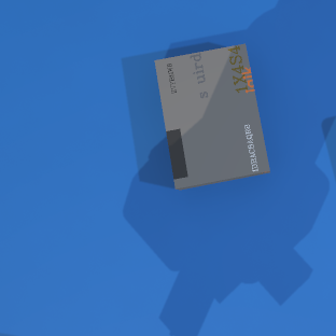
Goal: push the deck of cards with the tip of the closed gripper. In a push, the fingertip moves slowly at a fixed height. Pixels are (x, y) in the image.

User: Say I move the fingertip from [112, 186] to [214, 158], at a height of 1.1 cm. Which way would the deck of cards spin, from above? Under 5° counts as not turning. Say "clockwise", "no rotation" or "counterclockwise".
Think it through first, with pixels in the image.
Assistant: In the image, it goes mostly right.
The center of mass is at [212, 117].
The push's line passes below the center of mass.
Pushing right, below the center of mass, turns it counterclockwise.
Answer: counterclockwise
